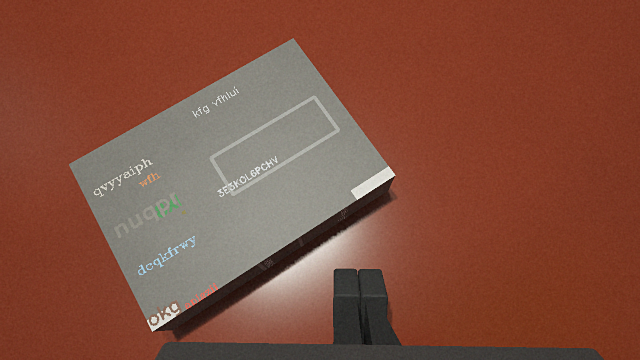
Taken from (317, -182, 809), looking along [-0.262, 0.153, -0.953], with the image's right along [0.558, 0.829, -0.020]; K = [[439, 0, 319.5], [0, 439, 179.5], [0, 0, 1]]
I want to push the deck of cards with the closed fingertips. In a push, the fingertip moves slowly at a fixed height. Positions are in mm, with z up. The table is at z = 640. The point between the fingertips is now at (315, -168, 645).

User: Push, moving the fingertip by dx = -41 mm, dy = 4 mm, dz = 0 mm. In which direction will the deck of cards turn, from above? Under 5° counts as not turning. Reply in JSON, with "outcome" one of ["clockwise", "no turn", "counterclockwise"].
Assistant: {"outcome": "counterclockwise"}
